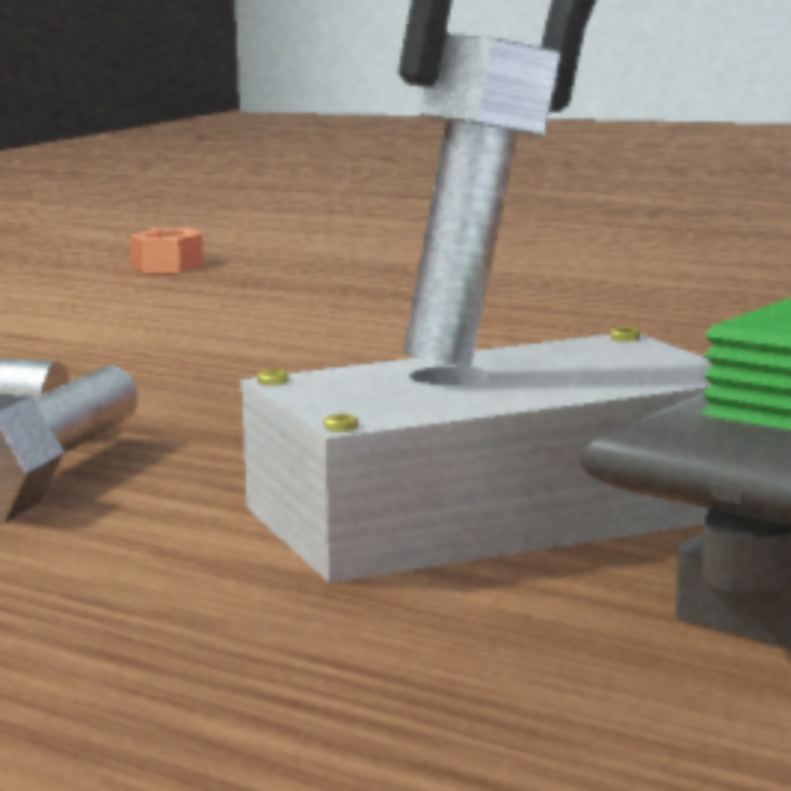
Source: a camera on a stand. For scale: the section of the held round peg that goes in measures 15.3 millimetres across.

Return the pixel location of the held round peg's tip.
(436, 358)
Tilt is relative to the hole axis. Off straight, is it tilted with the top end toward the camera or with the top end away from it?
Top away
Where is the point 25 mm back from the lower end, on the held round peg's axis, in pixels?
(459, 243)
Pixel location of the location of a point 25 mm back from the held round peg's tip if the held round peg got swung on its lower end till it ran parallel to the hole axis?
(436, 243)
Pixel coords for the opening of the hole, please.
(449, 375)
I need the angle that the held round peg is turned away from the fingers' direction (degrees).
0
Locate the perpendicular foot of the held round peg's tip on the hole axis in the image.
(449, 352)
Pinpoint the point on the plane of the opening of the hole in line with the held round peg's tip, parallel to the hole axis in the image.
(437, 381)
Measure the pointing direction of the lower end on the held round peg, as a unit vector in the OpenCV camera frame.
[-0.16, 0.97, 0.20]
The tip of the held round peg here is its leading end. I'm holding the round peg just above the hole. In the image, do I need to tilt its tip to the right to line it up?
Yes
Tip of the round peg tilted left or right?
Left
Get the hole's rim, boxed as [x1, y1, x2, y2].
[408, 365, 490, 385]
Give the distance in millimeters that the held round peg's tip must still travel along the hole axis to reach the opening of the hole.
5.1 mm
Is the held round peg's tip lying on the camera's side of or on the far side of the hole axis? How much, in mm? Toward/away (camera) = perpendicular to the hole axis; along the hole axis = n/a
Unclear from this view: somewhere between 15.0 mm to the camera's side and 3.0 mm to the camera's side. A closer look or another angle would help.
